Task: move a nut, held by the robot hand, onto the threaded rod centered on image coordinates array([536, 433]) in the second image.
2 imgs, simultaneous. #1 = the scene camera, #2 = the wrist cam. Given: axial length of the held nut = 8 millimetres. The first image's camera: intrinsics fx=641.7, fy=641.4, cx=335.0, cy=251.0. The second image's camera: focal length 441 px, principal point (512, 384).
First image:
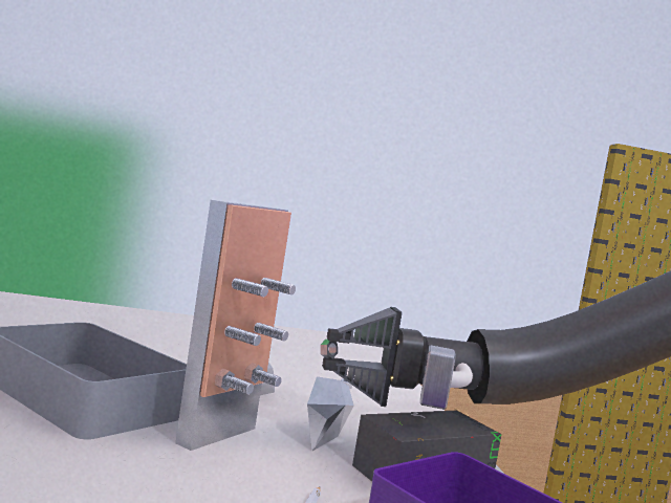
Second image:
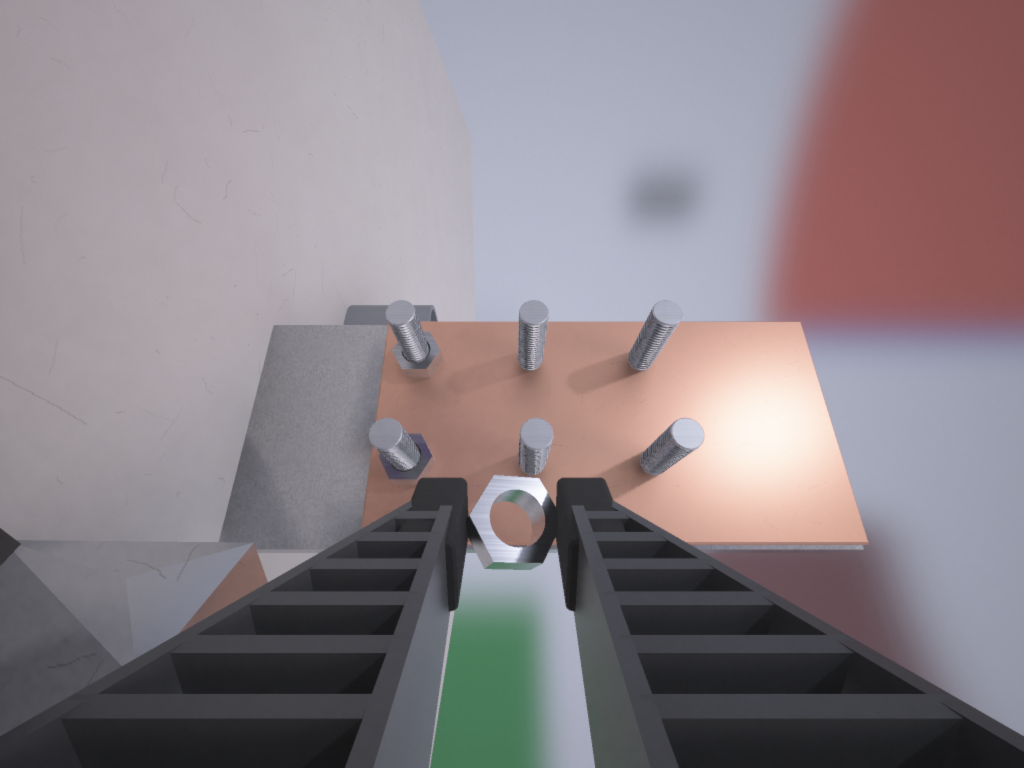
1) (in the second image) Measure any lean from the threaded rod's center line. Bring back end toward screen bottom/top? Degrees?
Toward screen bottom, 7°
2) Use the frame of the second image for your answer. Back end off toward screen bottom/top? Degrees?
Toward screen top, 7°
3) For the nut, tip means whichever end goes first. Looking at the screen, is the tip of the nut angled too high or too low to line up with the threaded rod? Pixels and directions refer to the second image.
Too low
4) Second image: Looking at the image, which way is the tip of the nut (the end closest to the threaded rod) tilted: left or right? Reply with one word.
left
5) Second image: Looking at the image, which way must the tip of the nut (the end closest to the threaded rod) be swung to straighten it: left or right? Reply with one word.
right
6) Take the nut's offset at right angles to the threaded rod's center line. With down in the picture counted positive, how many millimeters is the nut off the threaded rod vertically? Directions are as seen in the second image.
28.9 mm
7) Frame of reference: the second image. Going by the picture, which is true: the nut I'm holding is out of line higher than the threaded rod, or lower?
lower
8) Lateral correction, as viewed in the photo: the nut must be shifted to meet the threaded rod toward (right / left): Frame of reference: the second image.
Right
